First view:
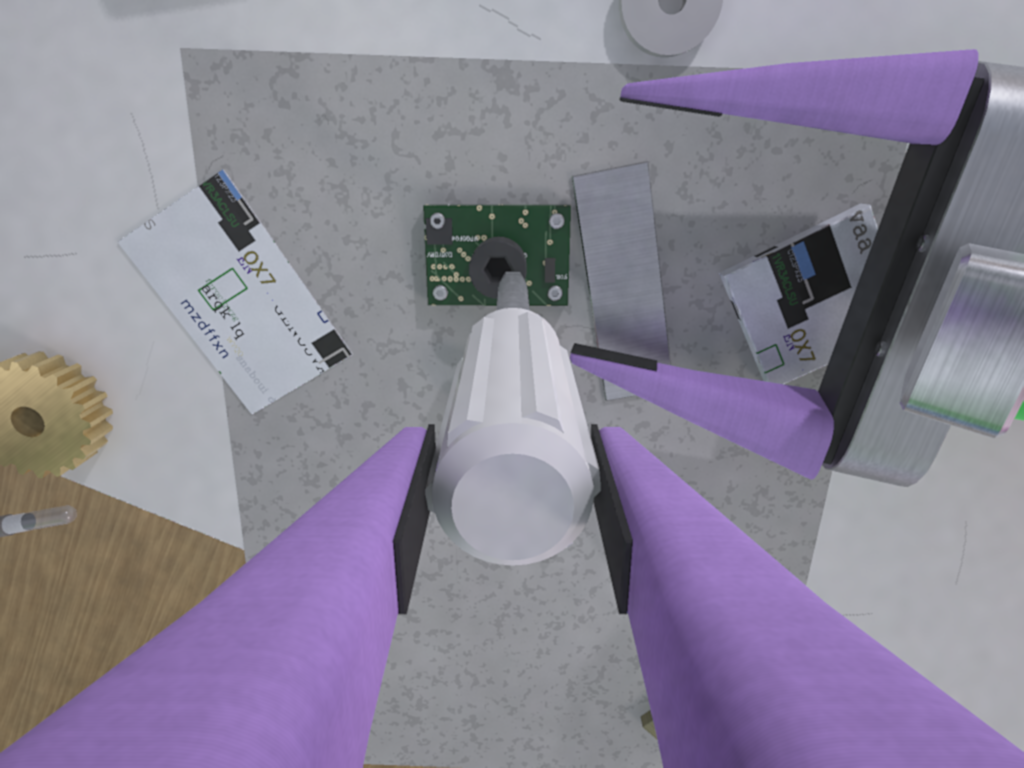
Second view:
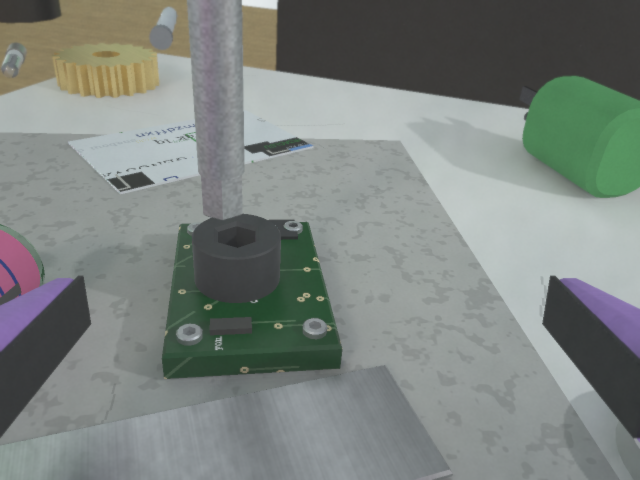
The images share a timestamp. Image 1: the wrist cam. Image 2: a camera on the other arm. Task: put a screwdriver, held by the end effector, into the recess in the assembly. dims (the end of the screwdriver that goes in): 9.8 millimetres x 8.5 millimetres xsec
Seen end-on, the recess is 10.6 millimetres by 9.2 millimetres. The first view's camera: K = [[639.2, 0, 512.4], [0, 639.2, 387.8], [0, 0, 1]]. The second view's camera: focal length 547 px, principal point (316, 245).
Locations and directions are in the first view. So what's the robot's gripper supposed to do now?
Move the screwdriver 6 mm left and 3 mm up in the image. Then slide it straight in.
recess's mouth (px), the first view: (497, 270)
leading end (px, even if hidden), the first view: (512, 283)
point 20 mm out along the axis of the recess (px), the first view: (495, 280)
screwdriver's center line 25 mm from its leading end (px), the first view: (512, 298)
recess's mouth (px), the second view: (236, 233)
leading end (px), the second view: (223, 211)
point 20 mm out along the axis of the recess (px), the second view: (235, 157)
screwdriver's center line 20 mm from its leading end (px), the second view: (219, 125)
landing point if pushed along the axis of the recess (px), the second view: (224, 246)
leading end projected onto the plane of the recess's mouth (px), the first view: (513, 278)
